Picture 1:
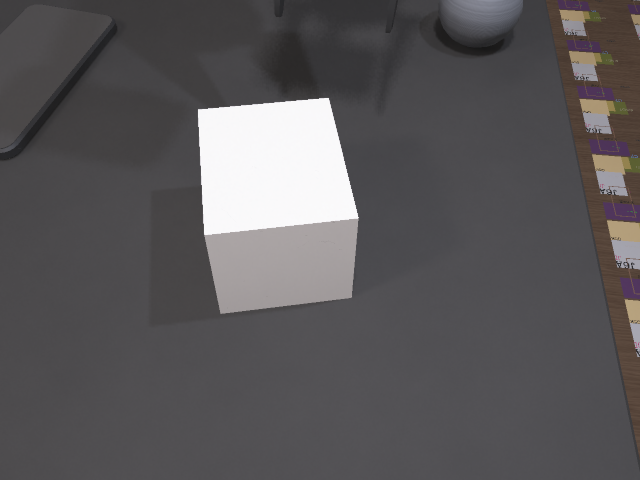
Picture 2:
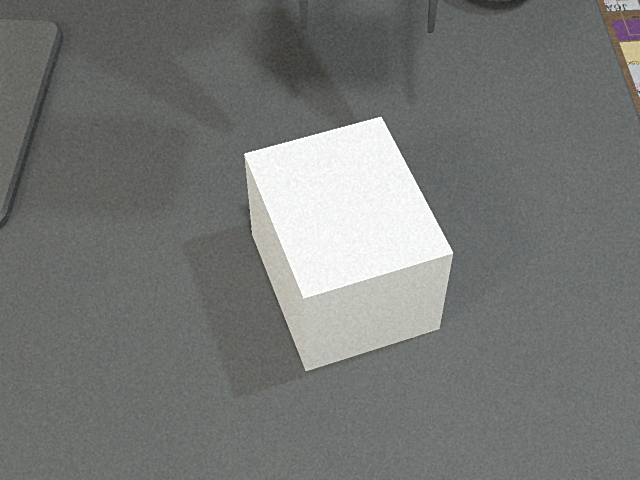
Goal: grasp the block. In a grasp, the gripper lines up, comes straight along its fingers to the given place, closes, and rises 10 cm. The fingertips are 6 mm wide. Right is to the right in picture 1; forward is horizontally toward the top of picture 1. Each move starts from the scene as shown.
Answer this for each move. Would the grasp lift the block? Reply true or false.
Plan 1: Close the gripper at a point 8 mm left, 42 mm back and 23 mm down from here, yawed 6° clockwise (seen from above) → false
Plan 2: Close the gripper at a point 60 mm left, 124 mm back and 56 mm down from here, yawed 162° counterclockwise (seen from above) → false
